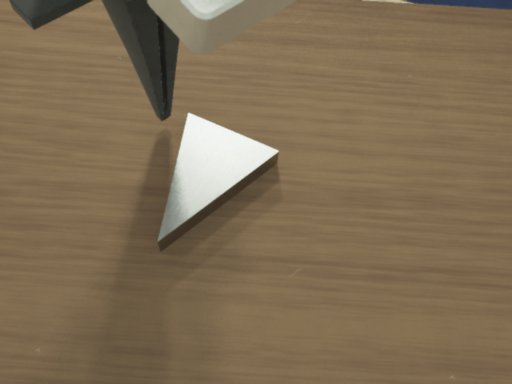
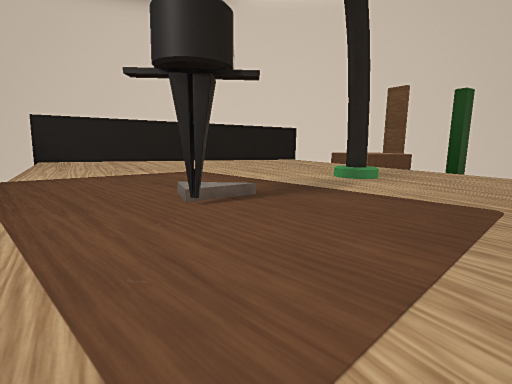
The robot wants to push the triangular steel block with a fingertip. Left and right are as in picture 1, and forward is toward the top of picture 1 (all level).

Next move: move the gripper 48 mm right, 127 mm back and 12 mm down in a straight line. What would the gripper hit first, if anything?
The triangular steel block
